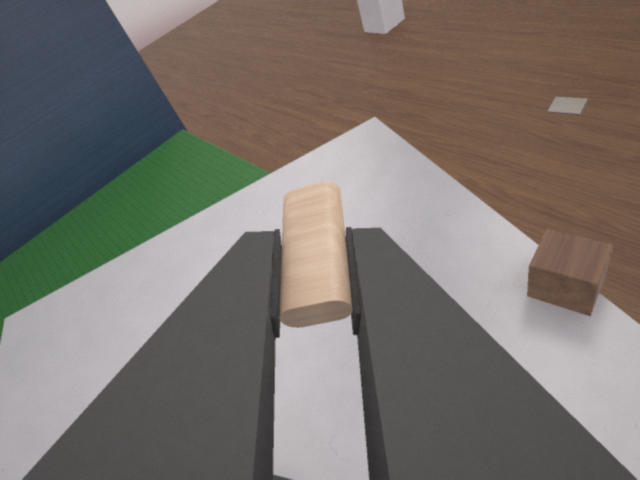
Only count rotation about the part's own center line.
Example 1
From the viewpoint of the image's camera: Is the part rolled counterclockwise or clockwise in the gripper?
Counterclockwise
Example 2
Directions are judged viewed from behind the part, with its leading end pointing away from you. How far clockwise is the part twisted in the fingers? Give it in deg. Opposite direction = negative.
-17
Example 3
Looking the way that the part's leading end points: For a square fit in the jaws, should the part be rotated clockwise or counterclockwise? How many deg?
Clockwise, 17°
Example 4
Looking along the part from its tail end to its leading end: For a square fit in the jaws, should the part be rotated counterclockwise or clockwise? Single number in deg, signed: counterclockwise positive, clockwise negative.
-17
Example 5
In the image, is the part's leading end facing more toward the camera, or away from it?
Away
